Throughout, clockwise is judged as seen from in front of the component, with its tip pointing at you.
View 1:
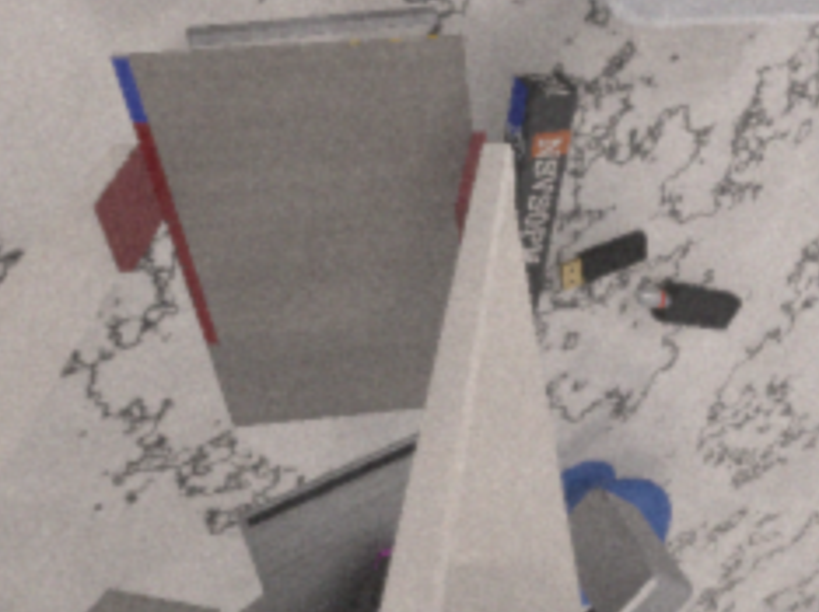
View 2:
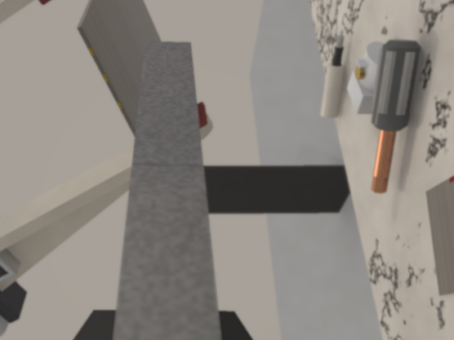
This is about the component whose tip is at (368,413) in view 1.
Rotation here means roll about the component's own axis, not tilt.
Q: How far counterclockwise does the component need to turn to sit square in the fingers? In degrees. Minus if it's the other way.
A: +8
